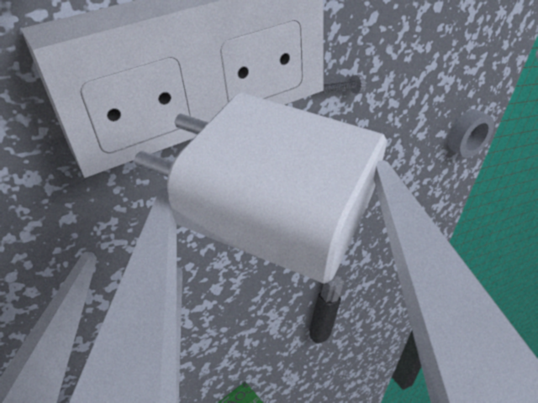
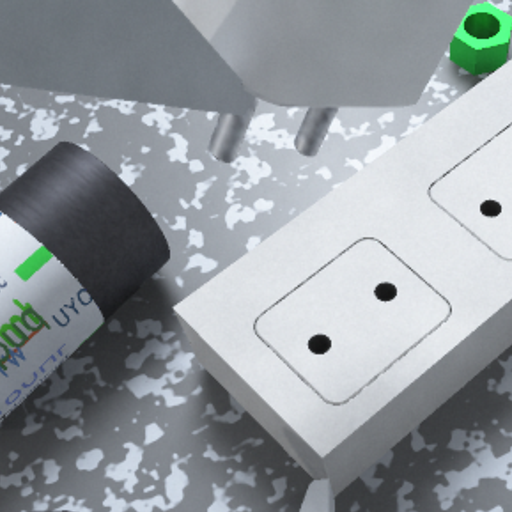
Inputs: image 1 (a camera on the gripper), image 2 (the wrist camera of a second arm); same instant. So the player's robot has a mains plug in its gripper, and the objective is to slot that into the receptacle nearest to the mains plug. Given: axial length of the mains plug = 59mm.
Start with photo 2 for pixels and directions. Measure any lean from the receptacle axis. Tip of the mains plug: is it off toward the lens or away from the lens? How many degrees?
Toward the lens, 13°

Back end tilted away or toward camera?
away

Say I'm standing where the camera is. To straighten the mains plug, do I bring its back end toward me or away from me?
Toward

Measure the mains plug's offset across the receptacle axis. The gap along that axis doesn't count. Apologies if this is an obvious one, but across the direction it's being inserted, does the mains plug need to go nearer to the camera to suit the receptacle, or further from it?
nearer

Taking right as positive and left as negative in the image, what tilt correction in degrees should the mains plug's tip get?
32°

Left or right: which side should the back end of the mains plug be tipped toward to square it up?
Left

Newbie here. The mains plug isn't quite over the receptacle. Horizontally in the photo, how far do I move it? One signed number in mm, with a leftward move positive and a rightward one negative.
-10.8 mm

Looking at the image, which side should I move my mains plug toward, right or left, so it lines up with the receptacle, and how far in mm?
Right, 10.8 mm
